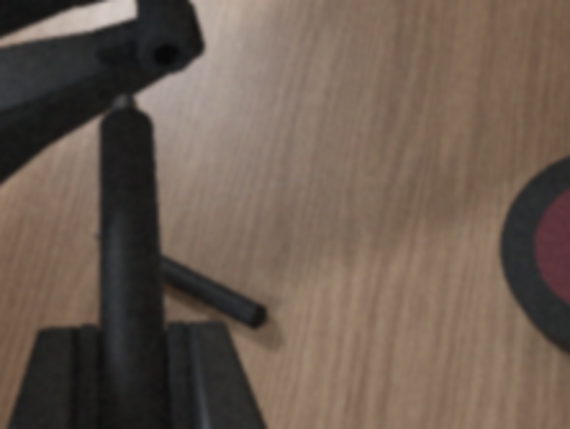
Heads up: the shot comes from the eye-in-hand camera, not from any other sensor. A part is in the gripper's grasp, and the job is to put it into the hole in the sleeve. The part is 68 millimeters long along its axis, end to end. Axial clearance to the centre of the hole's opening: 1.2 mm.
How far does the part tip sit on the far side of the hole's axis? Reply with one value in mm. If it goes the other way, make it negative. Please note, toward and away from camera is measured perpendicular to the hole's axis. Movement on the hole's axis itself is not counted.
7.5
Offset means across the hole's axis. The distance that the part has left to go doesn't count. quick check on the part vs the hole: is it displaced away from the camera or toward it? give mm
away from the camera, 7.5 mm
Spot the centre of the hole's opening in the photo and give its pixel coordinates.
(166, 55)
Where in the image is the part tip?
(125, 103)
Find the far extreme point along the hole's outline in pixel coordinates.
(167, 66)
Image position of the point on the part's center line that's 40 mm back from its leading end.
(133, 349)
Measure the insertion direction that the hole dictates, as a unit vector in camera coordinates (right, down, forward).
[-0.04, -0.61, 0.79]
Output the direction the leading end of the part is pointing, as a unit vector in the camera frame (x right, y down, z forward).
[-0.04, -0.61, 0.79]
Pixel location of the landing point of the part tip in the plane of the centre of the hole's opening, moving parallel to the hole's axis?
(125, 98)
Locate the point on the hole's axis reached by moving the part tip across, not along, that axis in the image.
(167, 60)
